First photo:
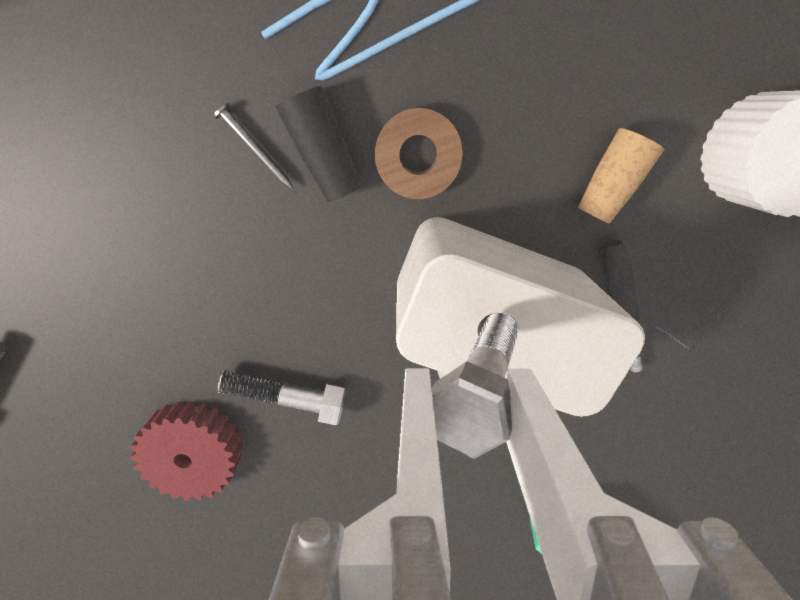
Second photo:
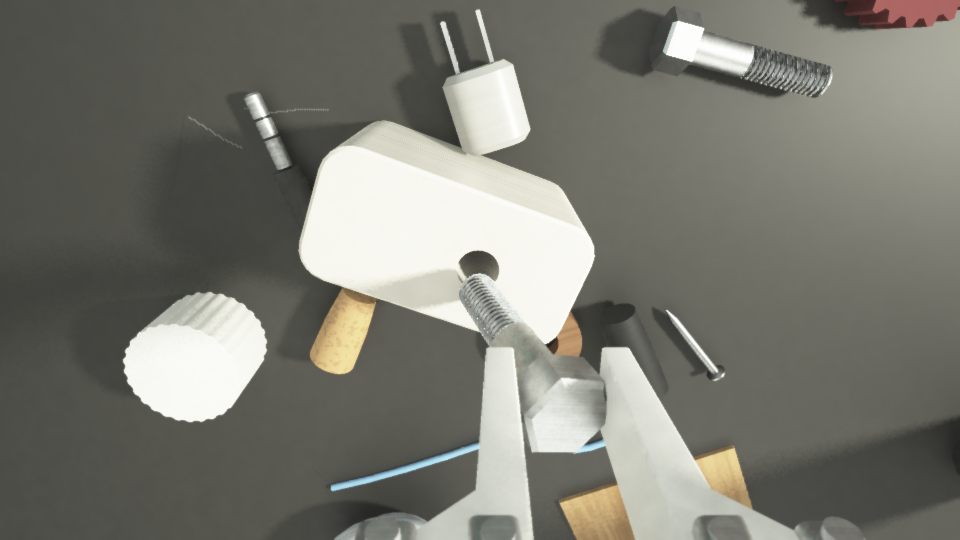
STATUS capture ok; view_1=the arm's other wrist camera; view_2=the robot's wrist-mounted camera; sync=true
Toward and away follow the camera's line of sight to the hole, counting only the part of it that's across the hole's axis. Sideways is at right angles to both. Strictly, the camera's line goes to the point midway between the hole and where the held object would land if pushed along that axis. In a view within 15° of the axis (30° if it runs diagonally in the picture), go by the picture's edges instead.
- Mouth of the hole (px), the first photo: (495, 329)
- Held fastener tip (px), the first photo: (501, 327)
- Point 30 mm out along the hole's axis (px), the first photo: (513, 372)
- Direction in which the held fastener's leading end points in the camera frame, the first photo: [0.32, -0.30, 0.90]
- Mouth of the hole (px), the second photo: (478, 270)
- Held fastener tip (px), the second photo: (476, 290)
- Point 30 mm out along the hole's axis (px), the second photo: (477, 313)
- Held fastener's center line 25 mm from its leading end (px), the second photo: (506, 331)
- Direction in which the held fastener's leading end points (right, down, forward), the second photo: [-0.32, -0.40, 0.86]
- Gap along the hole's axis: 0.0065 m
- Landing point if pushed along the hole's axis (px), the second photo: (476, 282)
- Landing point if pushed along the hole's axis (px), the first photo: (497, 319)
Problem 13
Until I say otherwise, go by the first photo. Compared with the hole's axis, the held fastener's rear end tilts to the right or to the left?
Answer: Left
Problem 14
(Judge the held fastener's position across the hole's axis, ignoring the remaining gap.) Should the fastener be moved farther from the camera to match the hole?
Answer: Yes
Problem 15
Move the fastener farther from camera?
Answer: Yes
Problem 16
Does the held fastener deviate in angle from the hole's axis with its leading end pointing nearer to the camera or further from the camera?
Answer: Further
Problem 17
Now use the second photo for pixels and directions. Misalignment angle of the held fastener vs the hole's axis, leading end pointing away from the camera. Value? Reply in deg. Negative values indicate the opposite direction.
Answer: -3
